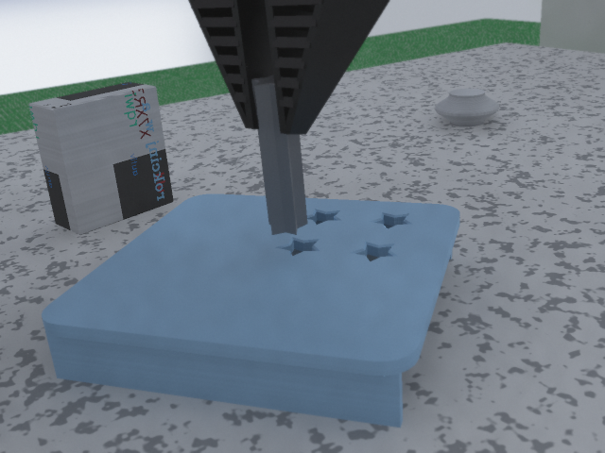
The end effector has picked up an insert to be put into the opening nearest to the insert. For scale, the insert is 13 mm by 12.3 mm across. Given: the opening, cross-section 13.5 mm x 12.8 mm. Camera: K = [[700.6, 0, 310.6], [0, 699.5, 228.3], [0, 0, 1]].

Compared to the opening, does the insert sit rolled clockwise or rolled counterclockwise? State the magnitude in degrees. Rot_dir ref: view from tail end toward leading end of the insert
clockwise, 27°
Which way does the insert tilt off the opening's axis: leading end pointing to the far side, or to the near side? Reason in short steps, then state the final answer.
Leading end at (287, 227)
30 mm back along its center line: (278, 141)
If it were straight, that would be at (279, 138)
The difference has a component of 2.2 px to the near side
At about 0.86 px/mm, that's 2.2 / 0.86 = 2.6 mm
Its tail end leans asin(2.6 / 30) = 5° that way, so its leading end points to the far side
Answer: far side
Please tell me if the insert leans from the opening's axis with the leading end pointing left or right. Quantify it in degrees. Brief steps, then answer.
Leading end at (287, 227)
30 mm back along its center line: (278, 141)
If it were straight, that would be at (279, 138)
The difference has a component of 1.5 px left
At about 3.25 px/mm, that's 1.5 / 3.25 = 0.5 mm
Its tail end leans asin(0.5 / 30) = 1° that way, so its leading end points right
Answer: right, 1°
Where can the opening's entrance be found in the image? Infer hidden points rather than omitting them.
(299, 245)
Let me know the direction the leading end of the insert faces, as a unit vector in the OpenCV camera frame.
[0.08, 0.88, 0.46]
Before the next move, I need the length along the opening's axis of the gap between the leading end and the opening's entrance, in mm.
6.9 mm
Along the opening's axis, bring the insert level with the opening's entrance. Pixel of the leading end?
(288, 246)
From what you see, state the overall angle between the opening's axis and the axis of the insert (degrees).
5°
